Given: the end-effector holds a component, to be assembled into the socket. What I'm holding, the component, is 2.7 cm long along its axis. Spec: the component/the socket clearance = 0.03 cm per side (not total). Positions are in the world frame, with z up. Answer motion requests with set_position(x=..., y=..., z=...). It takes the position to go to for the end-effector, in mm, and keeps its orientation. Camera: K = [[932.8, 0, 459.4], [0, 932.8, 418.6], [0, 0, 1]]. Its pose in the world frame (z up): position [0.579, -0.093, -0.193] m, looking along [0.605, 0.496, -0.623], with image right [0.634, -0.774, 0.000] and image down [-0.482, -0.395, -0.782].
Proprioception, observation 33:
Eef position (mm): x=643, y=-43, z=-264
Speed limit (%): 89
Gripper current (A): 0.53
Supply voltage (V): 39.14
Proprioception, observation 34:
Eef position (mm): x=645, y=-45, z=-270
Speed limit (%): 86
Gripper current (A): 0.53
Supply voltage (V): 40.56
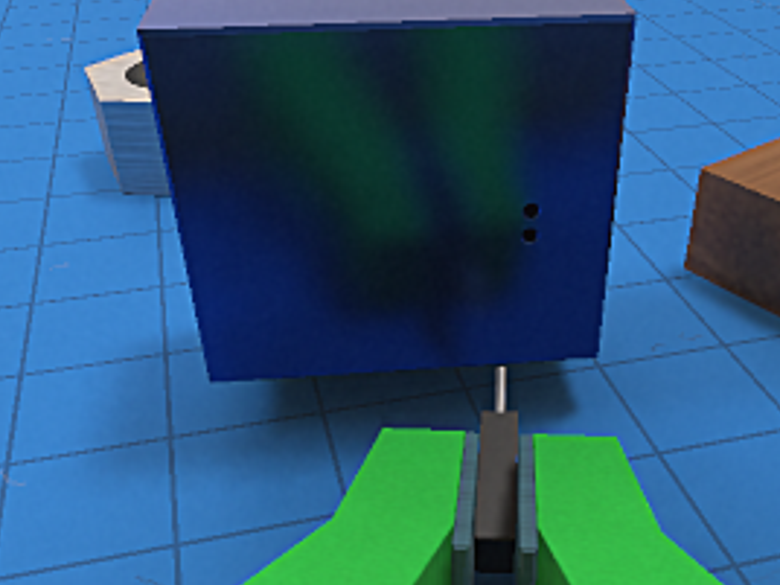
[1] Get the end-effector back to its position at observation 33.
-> set_position(x=643, y=-43, z=-264)
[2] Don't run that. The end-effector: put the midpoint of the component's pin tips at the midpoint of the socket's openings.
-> set_position(x=656, y=-41, z=-253)
